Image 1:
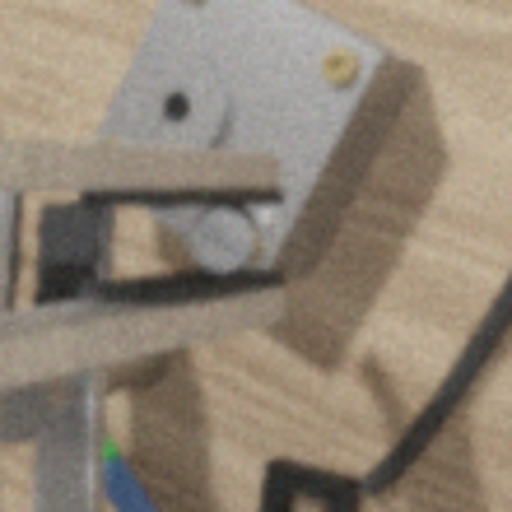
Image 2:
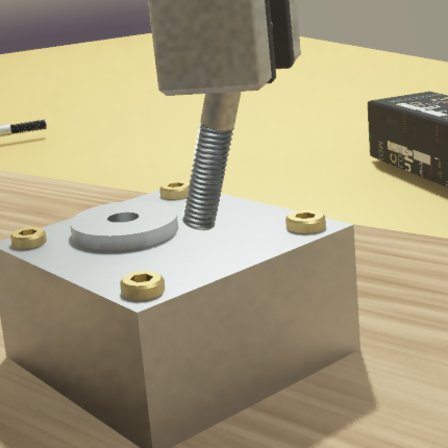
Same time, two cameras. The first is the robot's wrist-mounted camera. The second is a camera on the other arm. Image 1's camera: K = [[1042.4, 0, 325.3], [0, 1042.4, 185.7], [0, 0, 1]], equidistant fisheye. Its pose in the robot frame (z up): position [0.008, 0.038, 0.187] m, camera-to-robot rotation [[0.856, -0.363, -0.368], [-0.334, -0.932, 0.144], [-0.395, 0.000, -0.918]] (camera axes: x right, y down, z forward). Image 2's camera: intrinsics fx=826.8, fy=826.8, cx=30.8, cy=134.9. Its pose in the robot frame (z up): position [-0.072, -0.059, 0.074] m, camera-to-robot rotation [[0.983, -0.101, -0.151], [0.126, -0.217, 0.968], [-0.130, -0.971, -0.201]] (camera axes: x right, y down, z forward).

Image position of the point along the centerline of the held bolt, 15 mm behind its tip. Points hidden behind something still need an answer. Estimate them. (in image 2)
(216, 130)

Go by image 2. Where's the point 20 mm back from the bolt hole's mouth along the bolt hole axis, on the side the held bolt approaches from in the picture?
(111, 111)

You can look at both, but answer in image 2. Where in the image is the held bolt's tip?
(198, 223)

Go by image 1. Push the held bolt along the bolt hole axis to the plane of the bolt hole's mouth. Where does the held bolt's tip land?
(282, 221)

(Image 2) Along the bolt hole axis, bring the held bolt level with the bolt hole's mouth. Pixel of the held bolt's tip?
(202, 265)

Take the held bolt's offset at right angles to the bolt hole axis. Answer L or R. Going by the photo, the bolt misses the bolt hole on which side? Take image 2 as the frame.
R

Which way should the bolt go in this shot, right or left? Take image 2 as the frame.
It should go left.

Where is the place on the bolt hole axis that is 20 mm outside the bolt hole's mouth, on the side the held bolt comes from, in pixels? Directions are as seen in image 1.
(113, 98)

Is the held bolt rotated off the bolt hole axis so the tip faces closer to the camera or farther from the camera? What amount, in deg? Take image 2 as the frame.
farther, 8°

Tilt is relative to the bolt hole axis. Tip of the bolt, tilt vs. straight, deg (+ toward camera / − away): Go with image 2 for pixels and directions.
-8°

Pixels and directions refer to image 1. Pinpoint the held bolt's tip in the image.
(264, 222)

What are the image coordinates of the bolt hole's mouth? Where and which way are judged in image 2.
(123, 217)

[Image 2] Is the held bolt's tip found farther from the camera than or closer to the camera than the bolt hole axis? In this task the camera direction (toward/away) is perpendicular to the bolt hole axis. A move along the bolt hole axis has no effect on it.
closer

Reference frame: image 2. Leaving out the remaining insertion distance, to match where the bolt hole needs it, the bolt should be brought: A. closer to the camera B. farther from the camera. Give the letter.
B

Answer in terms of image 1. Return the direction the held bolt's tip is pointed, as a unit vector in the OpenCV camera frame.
[0.13, -0.04, 0.99]

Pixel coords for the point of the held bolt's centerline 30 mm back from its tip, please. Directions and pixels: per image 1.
(224, 239)

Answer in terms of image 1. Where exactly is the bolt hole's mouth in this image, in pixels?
(176, 106)

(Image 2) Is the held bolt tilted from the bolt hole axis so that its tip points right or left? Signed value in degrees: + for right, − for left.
-14

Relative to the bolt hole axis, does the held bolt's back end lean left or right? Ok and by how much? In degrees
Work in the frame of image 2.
right, 14°
